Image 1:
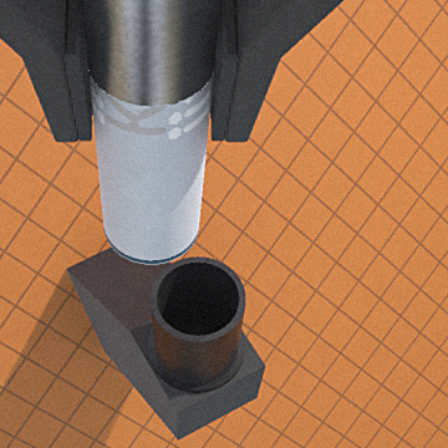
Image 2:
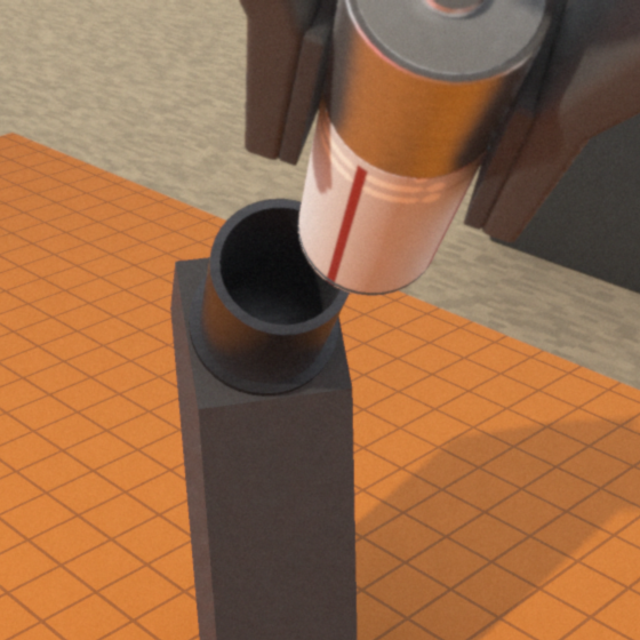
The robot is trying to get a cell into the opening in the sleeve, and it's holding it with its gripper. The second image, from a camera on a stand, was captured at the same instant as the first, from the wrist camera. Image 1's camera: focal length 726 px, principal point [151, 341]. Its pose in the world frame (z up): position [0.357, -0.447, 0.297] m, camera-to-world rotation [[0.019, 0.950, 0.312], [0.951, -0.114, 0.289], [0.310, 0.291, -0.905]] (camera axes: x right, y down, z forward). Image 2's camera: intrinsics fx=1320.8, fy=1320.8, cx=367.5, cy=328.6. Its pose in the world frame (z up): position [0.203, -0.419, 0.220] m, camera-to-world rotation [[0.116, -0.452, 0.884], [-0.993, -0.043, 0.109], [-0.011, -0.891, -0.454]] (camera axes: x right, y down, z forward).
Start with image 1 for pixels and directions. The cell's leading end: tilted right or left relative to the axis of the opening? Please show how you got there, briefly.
Leading end at [151, 225]
50 mm back along its center line: [151, 38]
If it were straight, that would be at [137, 52]
The difference has a component of 14.2 px right
At about 6.28 px/mm, that's 14.2 / 6.28 = 2.3 mm
Its back end leans asin(2.3 / 50) = 3° that way, so its leading end points left
Answer: Left
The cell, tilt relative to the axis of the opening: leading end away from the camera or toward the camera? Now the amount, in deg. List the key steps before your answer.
Leading end at [151, 225]
50 mm back along its center line: [151, 38]
If it were straight, that would be at [137, 52]
The difference has a component of 13.8 px away from the camera
At about 4.7 px/mm, that's 13.8 / 4.7 = 2.9 mm
Its back end leans asin(2.9 / 50) = 3° that way, so its leading end points toward the camera
Answer: 3° toward
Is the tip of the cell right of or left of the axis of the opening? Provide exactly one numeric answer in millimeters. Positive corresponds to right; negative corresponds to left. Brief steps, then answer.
Leading end at [151, 225], opening at [197, 298]
Gap along the axis ≈ 31.1 mm
Pushed straight in, it lands at [156, 291]
Its miss has a component of 40.9 px left
Scale that way ≈ 3.86 px/mm
Offset = 40.9 / 3.86 = 10.6 mm
Answer: -10.6
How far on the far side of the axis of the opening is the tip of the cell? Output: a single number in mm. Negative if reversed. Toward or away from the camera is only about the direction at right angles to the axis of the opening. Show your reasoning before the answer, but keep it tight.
Image 1: leading end at [151, 225], opening at [197, 298]
Image 2: leading end at [369, 229], opening at [282, 265]
Let g be the gap along the axis, d the offset away from image 1's camera, and s the offset to the right in image 1
s ≈ -10.6 mm
In image 1 it looks 15.7 mm out along the axis: 0.46 g + 0.89 d + 0.05 s = 15.7
In image 2 it looks 9.1 mm out along the axis: 0.37 g - 0.93 d + 0.03 s = 9.1
Solving: g = 31.0 mm, d = 2.2 mm
Answer: 2.2
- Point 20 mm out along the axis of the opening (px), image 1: [199, 258]
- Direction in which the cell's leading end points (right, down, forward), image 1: [0.00, 0.46, 0.89]
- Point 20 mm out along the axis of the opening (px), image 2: [297, 220]
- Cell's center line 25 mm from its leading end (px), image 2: [391, 163]
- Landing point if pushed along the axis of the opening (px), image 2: [337, 297]
